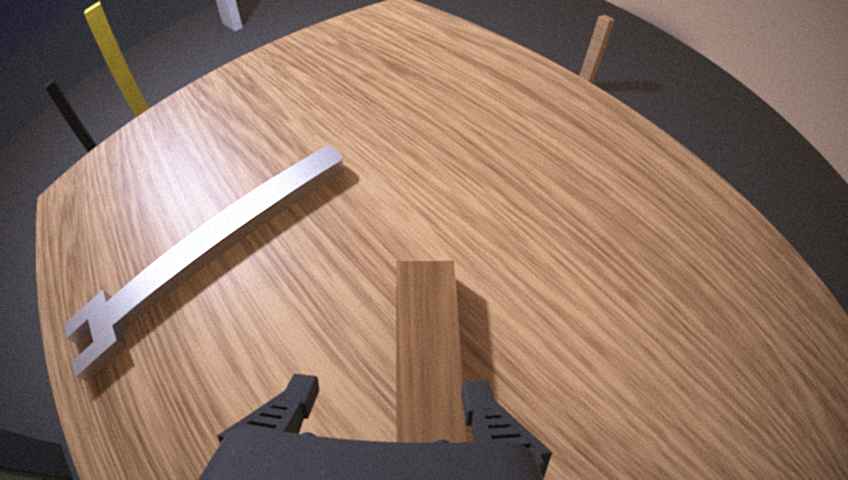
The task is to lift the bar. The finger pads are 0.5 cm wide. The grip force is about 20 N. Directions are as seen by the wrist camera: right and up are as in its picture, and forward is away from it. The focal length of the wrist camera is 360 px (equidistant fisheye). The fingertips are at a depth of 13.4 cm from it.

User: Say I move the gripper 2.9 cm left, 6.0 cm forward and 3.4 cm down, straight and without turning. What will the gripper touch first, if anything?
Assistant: The bar

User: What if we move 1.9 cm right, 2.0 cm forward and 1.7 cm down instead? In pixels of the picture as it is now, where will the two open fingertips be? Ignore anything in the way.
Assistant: (372, 401) and (495, 401)

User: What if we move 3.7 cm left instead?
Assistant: (239, 374) and (367, 388)

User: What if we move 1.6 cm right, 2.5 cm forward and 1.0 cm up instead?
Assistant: (366, 345) and (490, 346)

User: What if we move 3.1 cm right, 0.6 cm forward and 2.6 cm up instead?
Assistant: (396, 320) and (536, 319)

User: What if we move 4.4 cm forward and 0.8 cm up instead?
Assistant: (341, 336) and (453, 339)

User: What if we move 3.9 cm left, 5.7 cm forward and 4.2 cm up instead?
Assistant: (277, 268) and (377, 271)

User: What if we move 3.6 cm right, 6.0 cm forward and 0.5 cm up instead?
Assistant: (412, 336) and (513, 336)

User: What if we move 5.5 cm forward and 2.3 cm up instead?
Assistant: (345, 304) and (451, 307)
